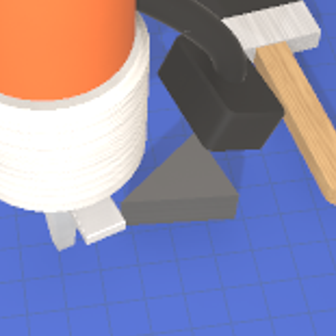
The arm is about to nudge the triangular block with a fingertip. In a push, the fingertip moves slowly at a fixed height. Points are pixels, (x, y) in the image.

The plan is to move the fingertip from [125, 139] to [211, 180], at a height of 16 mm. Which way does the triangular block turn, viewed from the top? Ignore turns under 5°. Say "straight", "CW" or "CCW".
CW

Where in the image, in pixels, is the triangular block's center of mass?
[184, 187]

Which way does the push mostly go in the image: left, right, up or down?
right
